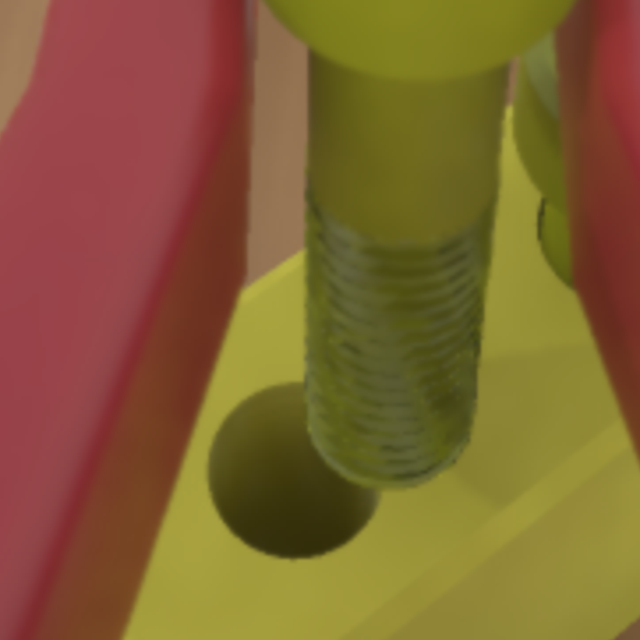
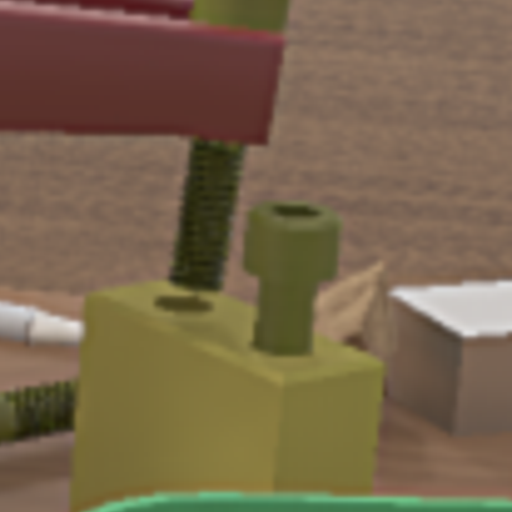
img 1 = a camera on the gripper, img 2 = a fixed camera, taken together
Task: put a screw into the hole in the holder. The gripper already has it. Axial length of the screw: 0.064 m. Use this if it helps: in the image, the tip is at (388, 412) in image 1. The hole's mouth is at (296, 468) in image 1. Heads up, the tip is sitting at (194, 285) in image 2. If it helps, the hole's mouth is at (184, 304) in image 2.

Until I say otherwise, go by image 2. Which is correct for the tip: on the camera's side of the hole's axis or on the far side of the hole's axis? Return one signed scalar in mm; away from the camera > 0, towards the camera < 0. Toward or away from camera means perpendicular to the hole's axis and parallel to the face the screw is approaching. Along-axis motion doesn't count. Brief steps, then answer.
Image 2: tip at (194, 285), hole at (184, 304)
Image 1: tip at (388, 412), hole at (296, 468)
Let g be the gap along the axis, d the offset away from image 2's camera, and s the offset to the right in image 2
s ≈ 1.9 mm
In image 2 it looks 4.0 mm out along the axis: 0.96 g + 0.29 d = 4.0
In image 1 it looks 6.4 mm across the axis (right is positive): -1.0 d + 0.07 s = 6.4
Solving: g = 6.1 mm, d = -6.3 mm
So: -6.3
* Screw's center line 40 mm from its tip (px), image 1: (408, 67)
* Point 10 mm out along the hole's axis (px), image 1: (296, 409)
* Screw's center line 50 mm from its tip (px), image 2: (235, 42)
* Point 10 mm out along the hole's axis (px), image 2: (187, 257)
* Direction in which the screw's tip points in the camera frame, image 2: [-0.11, 0.93, 0.35]
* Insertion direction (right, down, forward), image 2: [-0.03, 0.94, 0.34]
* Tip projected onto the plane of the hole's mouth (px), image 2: (192, 314)
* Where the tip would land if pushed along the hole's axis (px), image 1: (386, 448)
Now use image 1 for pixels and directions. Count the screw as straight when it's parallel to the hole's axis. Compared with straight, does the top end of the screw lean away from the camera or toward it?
away
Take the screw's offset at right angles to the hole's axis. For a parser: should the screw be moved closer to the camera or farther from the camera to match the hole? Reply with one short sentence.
It should be moved closer to the camera.
